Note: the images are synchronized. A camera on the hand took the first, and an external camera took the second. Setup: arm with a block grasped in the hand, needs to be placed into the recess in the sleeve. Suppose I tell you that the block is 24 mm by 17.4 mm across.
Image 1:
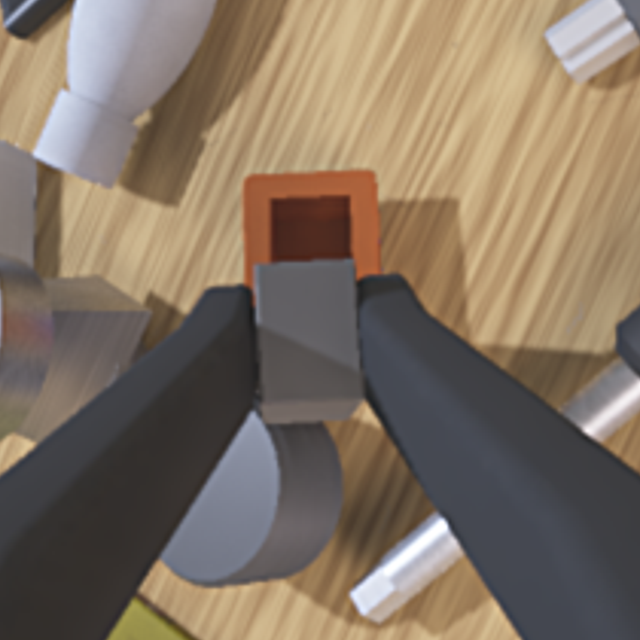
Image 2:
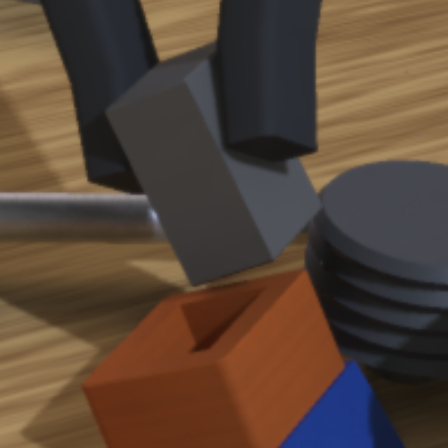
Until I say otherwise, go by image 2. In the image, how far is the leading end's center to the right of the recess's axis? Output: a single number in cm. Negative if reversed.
1.6
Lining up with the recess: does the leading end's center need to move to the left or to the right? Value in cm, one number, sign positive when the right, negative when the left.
-1.6
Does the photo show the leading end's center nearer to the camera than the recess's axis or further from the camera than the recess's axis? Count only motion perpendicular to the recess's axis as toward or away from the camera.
Further
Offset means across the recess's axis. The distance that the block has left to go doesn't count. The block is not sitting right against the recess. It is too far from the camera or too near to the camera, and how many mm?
Too far from the camera, by 20 mm.
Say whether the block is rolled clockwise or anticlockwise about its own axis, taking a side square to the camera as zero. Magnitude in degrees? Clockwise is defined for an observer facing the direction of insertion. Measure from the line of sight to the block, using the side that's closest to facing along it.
30° clockwise
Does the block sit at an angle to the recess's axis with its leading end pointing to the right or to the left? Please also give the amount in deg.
4° right
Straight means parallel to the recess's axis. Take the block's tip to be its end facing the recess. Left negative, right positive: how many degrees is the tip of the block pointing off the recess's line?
4°
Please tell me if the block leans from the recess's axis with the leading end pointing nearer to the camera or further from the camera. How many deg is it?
3° nearer
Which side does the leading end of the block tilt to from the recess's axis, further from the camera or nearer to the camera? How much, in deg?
3° nearer
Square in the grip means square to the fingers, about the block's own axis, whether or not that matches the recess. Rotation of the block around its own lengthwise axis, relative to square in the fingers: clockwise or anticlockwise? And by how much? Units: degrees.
0°
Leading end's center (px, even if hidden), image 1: (302,364)
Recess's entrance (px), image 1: (311,249)
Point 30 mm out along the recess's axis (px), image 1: (303,201)
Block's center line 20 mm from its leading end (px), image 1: (305,346)
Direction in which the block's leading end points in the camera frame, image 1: [-0.03, 0.24, 0.97]
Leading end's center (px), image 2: (258,248)
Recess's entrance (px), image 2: (193,326)
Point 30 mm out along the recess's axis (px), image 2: (129,171)
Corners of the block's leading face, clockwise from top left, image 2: (245,235), (320,210), (273,261), (196,286)
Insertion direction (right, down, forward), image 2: [0.40, 0.89, 0.23]
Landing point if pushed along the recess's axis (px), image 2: (264,261)
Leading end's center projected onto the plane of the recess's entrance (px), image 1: (303,366)
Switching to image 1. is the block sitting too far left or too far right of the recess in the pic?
too far left
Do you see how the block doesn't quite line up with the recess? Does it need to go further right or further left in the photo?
It needs to go further right.
